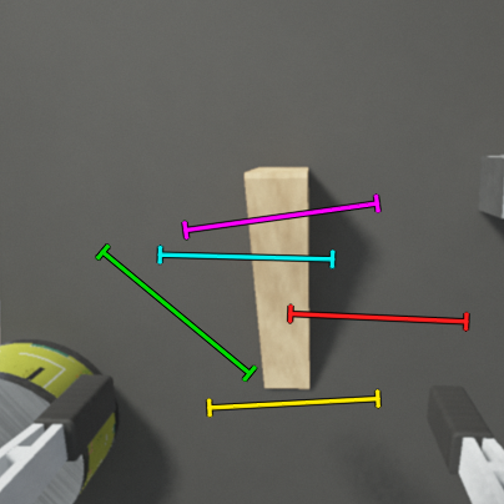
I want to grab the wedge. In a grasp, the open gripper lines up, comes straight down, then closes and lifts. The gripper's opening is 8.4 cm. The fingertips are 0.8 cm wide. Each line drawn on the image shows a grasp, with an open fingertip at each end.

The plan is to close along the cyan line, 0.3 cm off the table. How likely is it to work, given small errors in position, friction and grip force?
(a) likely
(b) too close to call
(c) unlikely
a
